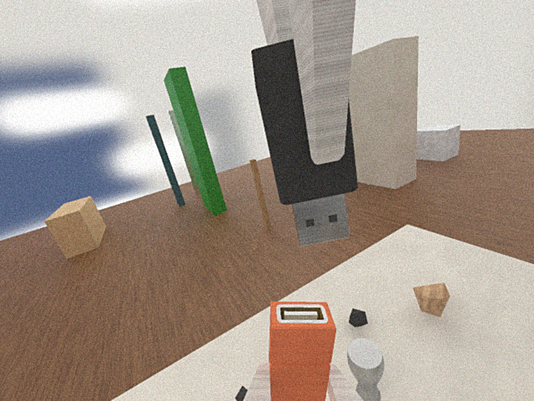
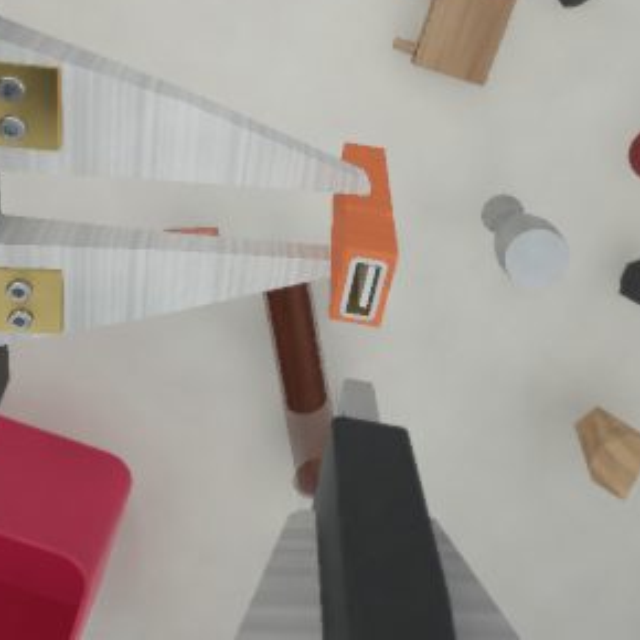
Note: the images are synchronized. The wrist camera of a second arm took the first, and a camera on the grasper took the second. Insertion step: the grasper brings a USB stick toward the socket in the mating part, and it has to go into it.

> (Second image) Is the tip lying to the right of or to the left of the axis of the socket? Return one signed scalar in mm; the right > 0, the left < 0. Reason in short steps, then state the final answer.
Tip at [351, 413], socket at [362, 289]
Gap along the axis ≈ 25.6 mm
Pushed straight in, it lands at [349, 301]
Its miss has a component of 13.9 px to the left
Scale that way ≈ 5.28 px/mm
Offset = 13.9 / 5.28 = 2.6 mm
Answer: -2.6

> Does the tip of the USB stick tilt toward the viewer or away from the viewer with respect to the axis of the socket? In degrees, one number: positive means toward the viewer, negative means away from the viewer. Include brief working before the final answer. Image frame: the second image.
If it were straight, the USB stick would be seen about 50° from end-on
It's seen about 36° from end-on
Its tail end leans 50 - 36 = 14° toward the viewer, so its tip points away from the viewer
Answer: -14

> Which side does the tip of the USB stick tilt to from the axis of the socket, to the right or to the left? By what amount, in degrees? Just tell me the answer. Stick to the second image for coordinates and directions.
4 degrees left

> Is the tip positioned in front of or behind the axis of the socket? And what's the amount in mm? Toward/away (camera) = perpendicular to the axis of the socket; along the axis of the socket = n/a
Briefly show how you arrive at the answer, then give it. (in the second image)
The second image: tip at [351, 413], socket at [362, 289]
The first image: tip at [323, 238], socket at [301, 313]
Let g be the gap along the axis, d the offset away from the second image's camera, and s the offset to the right in the second image
s ≈ -2.6 mm
In the second image it looks 18.4 mm out along the axis: 0.64 g + 0.77 d + 0.01 s = 18.4
In the first image it looks 3.6 mm across the axis (right is positive): 0.91 d - 0.42 s = 3.6
Solving: g = 25.5 mm, d = 2.8 mm
Answer: 2.8 mm behind

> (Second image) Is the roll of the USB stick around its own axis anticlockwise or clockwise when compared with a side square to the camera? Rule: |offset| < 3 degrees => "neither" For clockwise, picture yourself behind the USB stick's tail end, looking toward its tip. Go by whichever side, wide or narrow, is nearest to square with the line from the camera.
clockwise

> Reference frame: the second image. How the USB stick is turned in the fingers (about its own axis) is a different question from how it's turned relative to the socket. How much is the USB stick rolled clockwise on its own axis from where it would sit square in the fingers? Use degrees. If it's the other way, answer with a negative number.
8

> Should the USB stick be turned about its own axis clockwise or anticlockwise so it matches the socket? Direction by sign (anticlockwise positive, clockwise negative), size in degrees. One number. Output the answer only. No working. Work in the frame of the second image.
2

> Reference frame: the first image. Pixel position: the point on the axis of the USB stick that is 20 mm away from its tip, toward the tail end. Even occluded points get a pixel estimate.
[309, 157]

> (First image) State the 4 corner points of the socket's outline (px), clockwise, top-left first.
[279, 307], [320, 307], [324, 320], [280, 319]

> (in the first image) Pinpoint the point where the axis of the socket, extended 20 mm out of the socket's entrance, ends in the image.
[306, 253]

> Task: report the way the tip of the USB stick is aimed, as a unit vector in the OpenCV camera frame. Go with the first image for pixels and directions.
[0.22, 0.93, 0.30]

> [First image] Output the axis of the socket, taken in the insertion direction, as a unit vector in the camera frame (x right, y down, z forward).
[-0.02, 0.94, 0.33]

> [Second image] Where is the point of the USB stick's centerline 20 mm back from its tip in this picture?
[364, 520]

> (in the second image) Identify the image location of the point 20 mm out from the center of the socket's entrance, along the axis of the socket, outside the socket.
[366, 372]

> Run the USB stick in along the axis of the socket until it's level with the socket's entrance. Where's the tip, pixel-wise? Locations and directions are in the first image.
[313, 319]

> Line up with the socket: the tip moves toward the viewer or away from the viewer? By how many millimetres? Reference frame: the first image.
1.1 mm away

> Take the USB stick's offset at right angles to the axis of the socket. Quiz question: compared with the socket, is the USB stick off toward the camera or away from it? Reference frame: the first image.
Toward it
